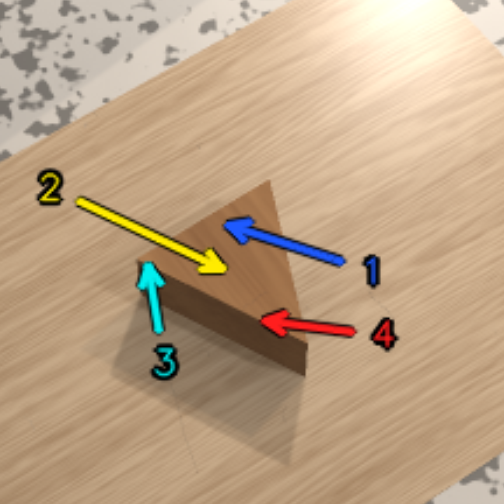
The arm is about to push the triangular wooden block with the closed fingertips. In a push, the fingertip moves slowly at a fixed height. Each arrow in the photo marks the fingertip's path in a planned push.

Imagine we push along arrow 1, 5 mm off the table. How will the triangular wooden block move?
It slides, and turns counterclockwise by about 40° (seen from above).
